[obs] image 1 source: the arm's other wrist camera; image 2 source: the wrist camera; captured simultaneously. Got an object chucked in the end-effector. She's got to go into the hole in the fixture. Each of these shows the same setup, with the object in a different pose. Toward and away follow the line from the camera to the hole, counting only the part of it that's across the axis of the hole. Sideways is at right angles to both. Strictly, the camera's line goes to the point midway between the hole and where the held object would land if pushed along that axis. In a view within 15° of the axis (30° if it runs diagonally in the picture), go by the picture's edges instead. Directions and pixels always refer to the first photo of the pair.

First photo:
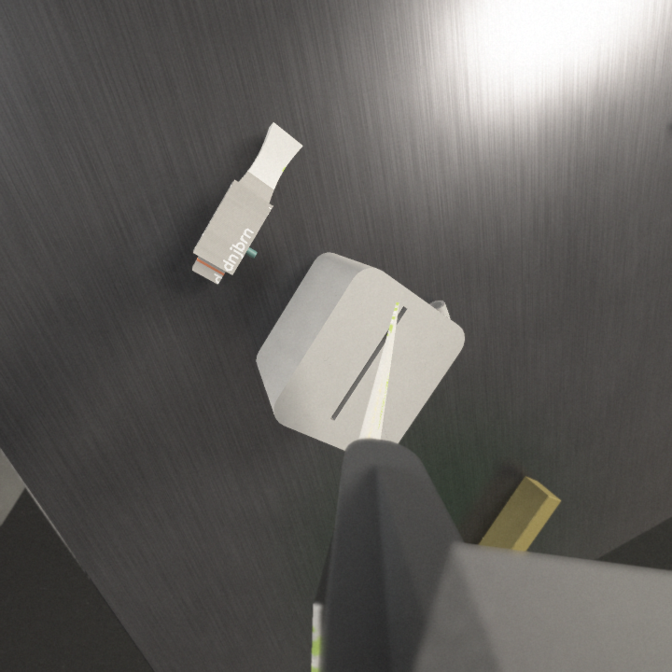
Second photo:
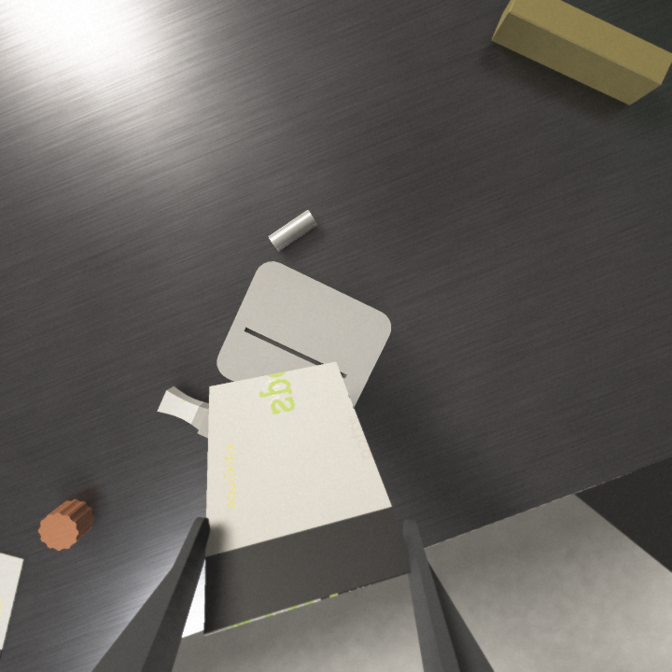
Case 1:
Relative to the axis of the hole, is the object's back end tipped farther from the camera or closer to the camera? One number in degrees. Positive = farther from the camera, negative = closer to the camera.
-17

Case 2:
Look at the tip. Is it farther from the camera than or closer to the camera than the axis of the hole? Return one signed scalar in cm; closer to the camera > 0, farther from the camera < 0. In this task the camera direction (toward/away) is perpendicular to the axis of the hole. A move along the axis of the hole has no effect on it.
+0.8
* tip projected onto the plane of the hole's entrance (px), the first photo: [358, 349]

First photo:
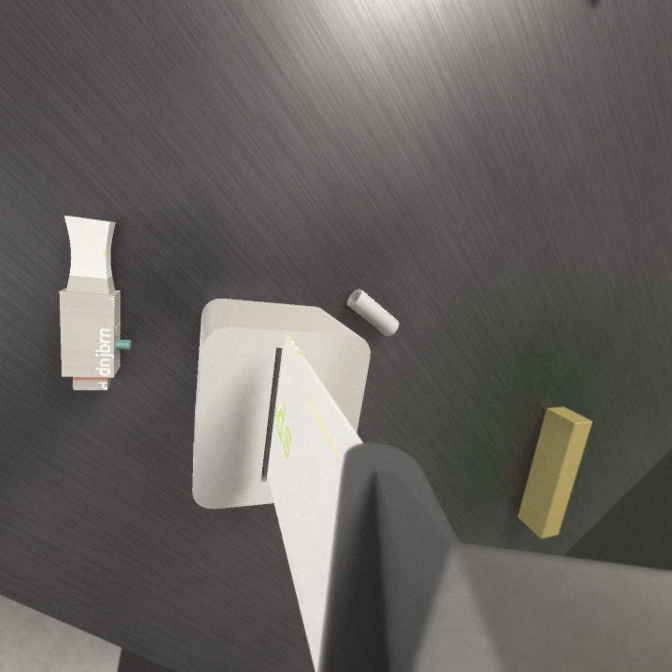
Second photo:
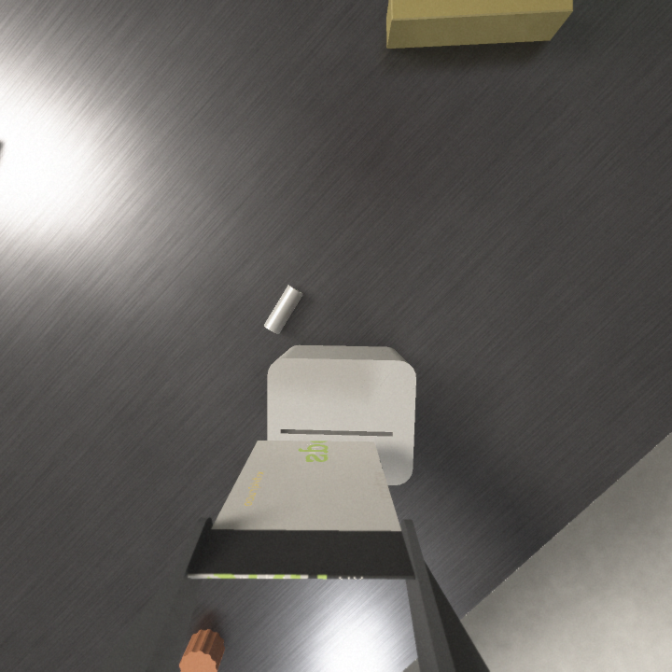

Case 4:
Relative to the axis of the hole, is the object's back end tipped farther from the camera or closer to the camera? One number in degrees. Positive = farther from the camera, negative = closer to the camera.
+2

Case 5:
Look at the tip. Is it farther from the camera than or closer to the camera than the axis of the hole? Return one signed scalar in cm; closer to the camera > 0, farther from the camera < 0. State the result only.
+0.9
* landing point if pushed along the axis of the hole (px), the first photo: [271, 395]
